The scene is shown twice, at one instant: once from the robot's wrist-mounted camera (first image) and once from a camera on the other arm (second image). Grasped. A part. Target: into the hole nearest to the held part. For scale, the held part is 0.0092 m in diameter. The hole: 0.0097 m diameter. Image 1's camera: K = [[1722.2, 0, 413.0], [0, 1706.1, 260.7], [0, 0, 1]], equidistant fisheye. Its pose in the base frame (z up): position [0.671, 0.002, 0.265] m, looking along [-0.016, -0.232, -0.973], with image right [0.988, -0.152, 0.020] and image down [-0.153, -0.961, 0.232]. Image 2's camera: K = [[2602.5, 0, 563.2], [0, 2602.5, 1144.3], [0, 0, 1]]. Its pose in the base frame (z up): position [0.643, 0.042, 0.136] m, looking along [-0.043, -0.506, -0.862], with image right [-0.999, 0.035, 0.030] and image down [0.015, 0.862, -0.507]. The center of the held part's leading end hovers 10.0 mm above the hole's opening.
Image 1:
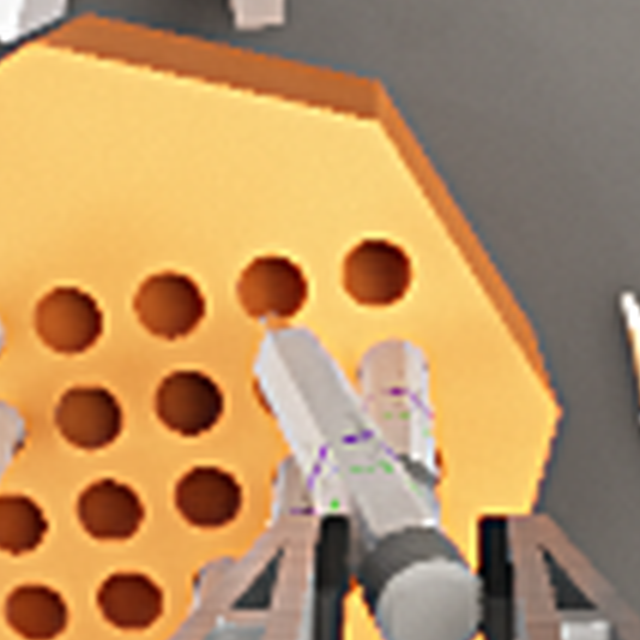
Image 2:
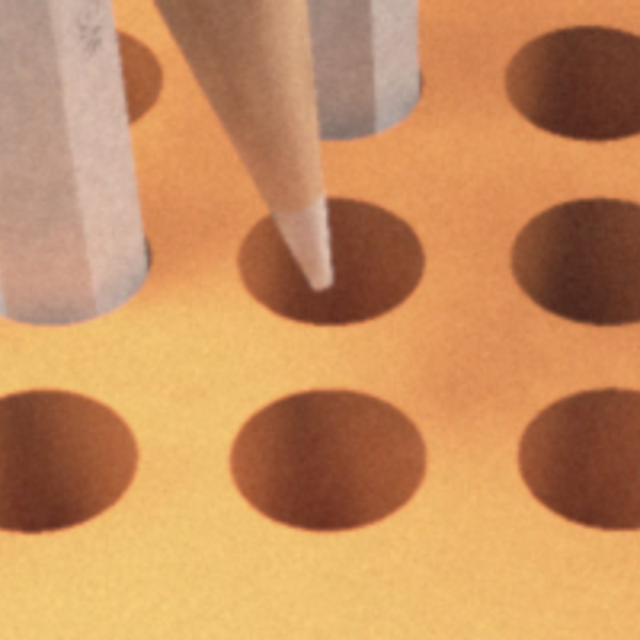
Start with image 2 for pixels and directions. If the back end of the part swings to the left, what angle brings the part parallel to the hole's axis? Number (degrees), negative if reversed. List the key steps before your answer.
Leading end at [321, 282]
10 mm back along its center line: [263, 94]
If it were straight, that would be at [309, 95]
The difference has a component of 46.7 px to the left
At about 23.64 px/mm, that's 46.7 / 23.64 = 2.0 mm
Its back end leans asin(2.0 / 10) = 12° that way, so its leading end points to the right
Answer: -12

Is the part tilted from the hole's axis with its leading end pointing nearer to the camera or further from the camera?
Nearer

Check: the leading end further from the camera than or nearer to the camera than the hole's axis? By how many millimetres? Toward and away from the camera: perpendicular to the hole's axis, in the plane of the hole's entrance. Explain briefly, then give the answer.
Image 2: leading end at [321, 282], hole at [328, 459]
Image 1: leading end at [267, 316], hole at [272, 289]
Let g be the gap along the axis, d the offset away from image 2's camera, and s the offset to the right in image 2
s ≈ 0.2 mm
In image 2 it looks 7.8 mm out along the axis: 0.71 g + 0.7 d = 7.8
In image 1 it looks 3.5 mm out along the axis: 0.25 g + 0.87 d + 0.43 s = 3.5
Solving: g = 9.9 mm, d = 1.1 mm
Answer: Further, 1.1 mm

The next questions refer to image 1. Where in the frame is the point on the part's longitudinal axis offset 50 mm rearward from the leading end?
[339, 445]

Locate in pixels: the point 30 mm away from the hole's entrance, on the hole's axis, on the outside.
[257, 353]

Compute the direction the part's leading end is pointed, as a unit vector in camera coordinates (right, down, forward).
[-0.22, -0.23, 0.95]

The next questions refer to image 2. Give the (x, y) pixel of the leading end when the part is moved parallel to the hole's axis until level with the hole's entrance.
[331, 444]

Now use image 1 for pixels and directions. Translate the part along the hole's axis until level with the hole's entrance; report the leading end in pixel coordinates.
[272, 296]
